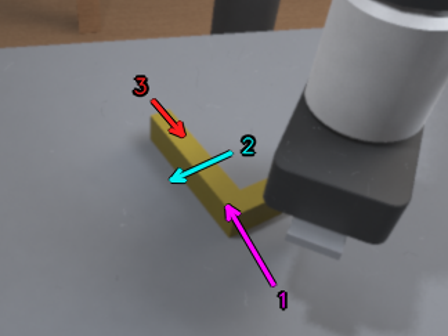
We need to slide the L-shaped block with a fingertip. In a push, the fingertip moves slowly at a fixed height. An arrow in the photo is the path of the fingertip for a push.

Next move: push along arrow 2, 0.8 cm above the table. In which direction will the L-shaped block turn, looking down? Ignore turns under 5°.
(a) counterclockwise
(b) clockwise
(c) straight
a
